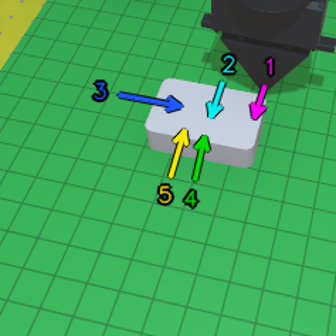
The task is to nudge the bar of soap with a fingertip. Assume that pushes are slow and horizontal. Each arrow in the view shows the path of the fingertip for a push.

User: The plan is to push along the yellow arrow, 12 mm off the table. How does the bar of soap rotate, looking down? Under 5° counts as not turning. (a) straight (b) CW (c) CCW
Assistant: b

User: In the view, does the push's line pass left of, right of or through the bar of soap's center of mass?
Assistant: Left of it

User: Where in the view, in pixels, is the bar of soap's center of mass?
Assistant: (207, 122)
